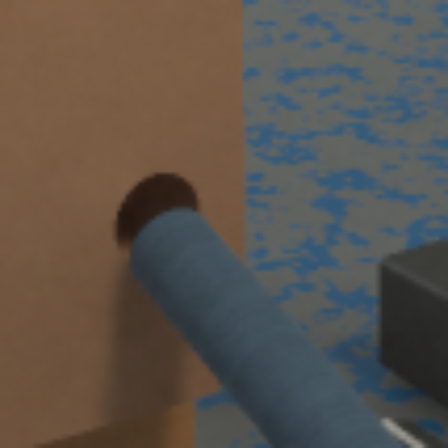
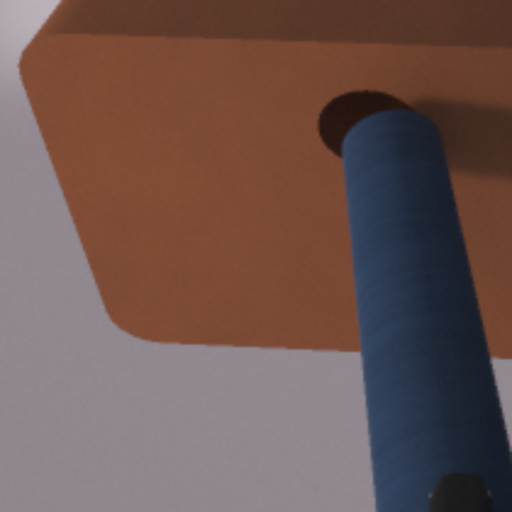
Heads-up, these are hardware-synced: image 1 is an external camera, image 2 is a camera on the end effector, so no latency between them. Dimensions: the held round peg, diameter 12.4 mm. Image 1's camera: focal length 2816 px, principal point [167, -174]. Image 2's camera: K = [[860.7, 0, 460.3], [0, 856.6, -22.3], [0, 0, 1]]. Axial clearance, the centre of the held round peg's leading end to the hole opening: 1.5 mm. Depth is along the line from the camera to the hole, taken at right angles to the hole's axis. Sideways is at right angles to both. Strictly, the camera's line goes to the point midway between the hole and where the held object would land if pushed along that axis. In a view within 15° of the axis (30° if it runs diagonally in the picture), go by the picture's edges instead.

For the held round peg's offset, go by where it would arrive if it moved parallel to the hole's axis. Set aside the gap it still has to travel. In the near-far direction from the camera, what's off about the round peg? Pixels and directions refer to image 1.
It's too far from the camera.
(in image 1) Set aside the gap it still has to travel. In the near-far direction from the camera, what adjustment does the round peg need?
Move it nearer the camera.
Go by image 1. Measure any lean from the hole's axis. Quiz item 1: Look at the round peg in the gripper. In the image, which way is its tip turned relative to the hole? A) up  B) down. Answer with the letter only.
A
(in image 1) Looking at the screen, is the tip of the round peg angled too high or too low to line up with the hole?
Too high
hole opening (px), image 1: [157, 220]
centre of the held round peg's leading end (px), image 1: [165, 242]
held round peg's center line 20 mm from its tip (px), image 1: [236, 327]
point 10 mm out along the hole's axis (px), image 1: [195, 245]
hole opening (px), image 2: [370, 130]
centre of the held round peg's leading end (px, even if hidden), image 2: [390, 138]
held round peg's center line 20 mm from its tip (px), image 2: [412, 274]
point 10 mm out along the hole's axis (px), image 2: [358, 189]
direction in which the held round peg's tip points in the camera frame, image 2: [-0.18, -0.58, 0.79]
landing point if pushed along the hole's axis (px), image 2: [392, 129]
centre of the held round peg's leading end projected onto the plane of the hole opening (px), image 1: [159, 239]
